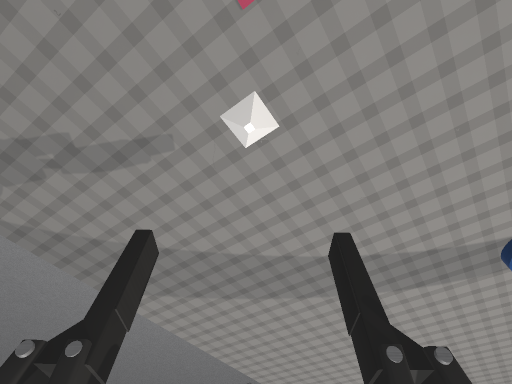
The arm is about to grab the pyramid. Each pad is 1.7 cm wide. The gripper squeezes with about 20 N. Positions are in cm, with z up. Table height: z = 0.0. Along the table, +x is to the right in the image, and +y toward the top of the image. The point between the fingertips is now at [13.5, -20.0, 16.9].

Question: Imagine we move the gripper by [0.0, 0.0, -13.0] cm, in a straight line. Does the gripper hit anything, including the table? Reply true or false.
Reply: false

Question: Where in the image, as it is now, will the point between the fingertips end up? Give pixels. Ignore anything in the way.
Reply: [250, 132]
